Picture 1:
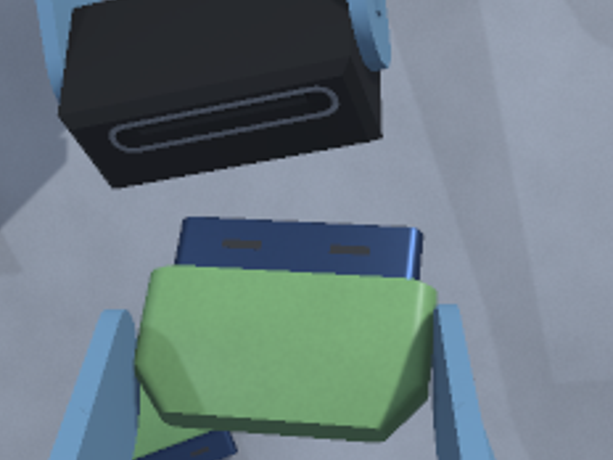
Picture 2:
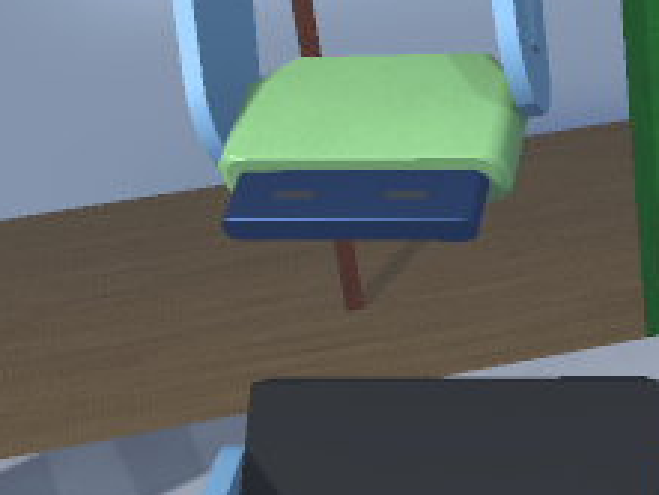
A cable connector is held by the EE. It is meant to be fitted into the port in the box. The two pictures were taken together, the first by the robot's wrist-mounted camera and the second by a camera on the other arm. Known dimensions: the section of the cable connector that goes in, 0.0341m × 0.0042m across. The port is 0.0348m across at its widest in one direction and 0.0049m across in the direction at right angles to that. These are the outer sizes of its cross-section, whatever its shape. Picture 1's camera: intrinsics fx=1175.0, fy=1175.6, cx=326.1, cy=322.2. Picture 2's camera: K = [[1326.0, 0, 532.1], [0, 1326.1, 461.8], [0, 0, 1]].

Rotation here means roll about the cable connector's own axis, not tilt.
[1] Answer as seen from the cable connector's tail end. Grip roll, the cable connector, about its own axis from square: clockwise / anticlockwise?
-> Anticlockwise
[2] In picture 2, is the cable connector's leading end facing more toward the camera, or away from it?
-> Toward
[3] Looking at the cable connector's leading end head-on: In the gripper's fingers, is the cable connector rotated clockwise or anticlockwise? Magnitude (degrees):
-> 6° clockwise
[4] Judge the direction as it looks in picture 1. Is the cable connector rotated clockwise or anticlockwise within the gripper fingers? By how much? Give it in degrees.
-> 6° anticlockwise
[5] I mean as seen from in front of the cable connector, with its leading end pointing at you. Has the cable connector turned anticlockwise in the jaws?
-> No
